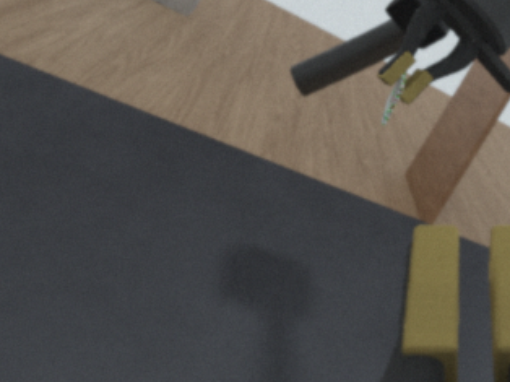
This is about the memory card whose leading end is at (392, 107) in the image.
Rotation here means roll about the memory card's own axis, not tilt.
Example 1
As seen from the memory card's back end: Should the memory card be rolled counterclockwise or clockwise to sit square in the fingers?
Counterclockwise
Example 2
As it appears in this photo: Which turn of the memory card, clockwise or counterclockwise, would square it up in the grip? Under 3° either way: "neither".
Clockwise
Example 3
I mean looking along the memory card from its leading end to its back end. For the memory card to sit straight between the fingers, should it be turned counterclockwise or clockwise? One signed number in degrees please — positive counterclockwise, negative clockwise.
-23
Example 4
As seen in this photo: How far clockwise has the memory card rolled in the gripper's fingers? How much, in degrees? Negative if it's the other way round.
-23
